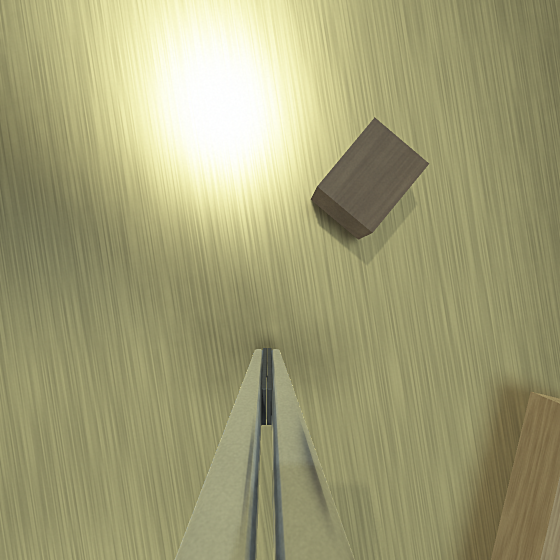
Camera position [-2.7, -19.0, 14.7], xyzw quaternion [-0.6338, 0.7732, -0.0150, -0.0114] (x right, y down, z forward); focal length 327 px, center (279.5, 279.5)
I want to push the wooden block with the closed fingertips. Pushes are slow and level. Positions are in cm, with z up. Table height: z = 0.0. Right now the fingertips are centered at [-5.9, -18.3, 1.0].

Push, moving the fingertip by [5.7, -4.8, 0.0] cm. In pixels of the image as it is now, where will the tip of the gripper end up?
[352, 207]

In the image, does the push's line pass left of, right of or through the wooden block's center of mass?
Through it

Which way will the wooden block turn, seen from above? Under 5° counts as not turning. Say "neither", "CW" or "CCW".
neither
